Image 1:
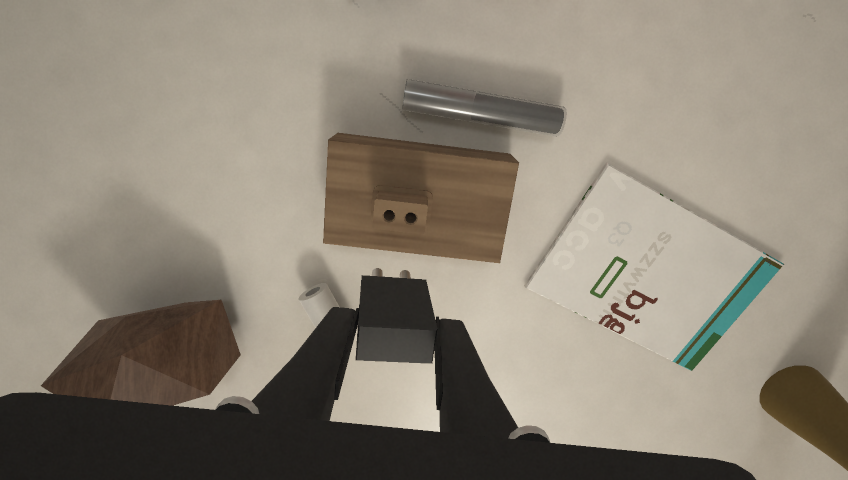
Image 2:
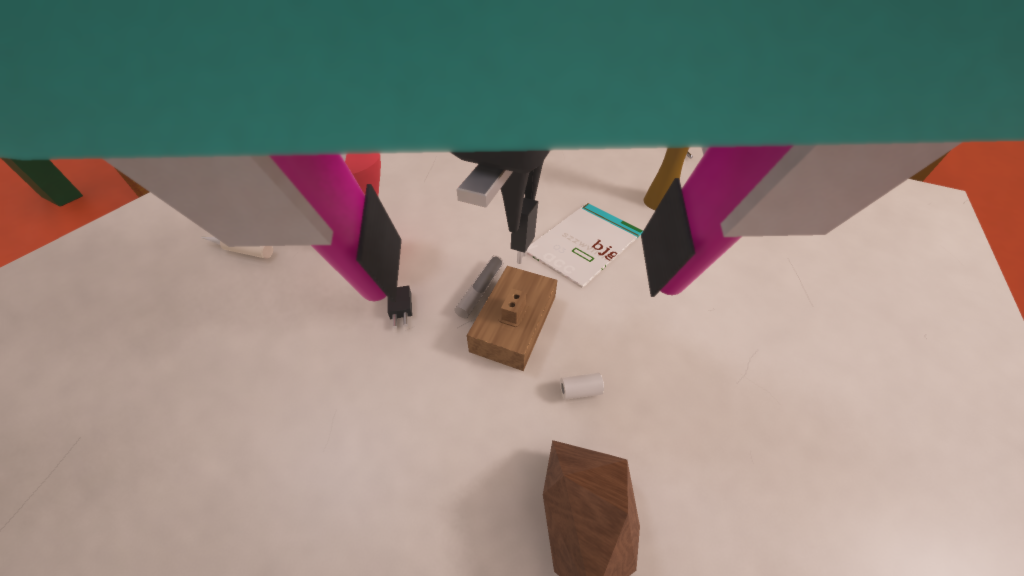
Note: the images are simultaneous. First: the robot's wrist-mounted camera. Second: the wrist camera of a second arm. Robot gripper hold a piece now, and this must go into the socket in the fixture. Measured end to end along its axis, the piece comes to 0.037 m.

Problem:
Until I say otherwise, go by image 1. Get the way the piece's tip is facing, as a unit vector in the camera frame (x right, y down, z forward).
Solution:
[-0.10, -0.36, 0.93]
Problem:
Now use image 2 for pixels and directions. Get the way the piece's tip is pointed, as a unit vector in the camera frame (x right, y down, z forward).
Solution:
[-0.05, 0.74, 0.68]
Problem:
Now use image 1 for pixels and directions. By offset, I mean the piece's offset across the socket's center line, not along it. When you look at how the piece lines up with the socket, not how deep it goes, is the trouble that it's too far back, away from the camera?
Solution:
Yes
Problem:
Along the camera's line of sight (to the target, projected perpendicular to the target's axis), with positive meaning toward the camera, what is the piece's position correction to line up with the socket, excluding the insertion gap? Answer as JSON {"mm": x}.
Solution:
{"mm": 4.5}
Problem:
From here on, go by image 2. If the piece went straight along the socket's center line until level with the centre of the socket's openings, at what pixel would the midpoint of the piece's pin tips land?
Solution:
x=520, y=302
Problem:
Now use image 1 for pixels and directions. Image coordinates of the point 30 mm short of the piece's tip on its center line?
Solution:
x=395, y=329
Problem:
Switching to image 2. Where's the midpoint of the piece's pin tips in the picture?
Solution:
x=521, y=258
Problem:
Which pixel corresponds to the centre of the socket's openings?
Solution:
x=514, y=300
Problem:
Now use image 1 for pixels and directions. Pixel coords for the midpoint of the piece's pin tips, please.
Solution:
x=391, y=273
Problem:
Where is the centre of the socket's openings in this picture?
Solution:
x=399, y=217
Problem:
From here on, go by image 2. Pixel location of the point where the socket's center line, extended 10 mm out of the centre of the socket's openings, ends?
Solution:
x=514, y=290
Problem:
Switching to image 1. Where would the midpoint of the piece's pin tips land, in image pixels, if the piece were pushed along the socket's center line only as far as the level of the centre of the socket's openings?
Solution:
x=398, y=228
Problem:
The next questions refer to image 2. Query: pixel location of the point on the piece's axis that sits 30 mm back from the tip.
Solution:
x=524, y=216
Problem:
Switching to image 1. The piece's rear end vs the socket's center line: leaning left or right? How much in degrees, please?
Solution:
Right, 5.7°
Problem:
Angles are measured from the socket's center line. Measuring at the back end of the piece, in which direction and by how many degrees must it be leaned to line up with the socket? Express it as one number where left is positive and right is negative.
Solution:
+5.7°
